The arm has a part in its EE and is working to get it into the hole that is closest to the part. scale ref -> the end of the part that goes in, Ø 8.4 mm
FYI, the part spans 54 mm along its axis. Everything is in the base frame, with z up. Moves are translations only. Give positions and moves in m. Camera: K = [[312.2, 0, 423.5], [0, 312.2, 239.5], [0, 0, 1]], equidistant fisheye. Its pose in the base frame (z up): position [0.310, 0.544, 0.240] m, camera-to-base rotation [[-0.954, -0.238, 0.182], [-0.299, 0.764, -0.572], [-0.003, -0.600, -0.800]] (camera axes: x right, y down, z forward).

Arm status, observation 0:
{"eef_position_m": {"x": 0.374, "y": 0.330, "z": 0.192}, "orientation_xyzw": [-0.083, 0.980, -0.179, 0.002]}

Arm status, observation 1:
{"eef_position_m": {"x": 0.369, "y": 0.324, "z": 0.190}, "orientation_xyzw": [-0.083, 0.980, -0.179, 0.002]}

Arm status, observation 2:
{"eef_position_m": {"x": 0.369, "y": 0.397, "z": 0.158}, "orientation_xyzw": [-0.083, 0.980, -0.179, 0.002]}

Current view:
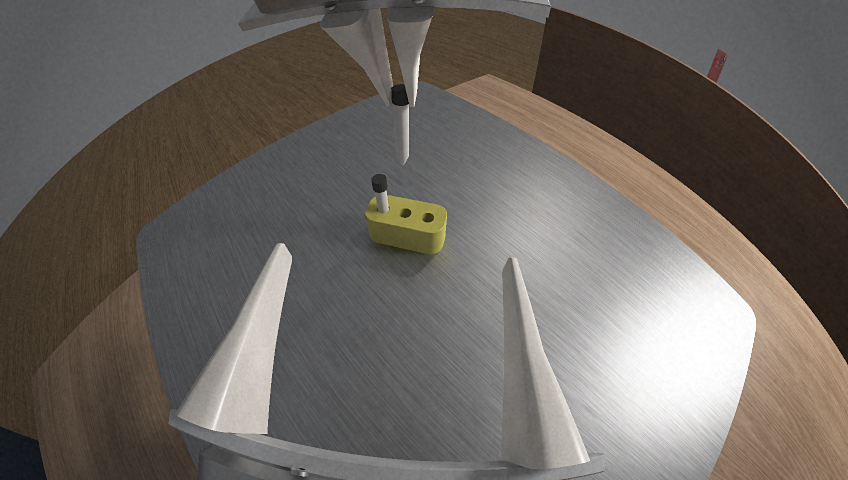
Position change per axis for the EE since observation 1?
{"x": 0.000, "y": 0.073, "z": -0.032}

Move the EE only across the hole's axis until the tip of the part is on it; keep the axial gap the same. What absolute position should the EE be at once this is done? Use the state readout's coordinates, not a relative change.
{"x": 0.369, "y": 0.399, "z": 0.158}

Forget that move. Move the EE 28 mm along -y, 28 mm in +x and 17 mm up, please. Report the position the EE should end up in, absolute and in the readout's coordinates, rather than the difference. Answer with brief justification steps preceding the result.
Now at {"x": 0.369, "y": 0.397, "z": 0.158}
Move by {"x": 0.028, "y": -0.028, "z": 0.017}
x: 0.369 + 0.028 = 0.397
y: 0.397 - 0.028 = 0.369
z: 0.158 + 0.017 = 0.175
Answer: {"x": 0.397, "y": 0.369, "z": 0.175}
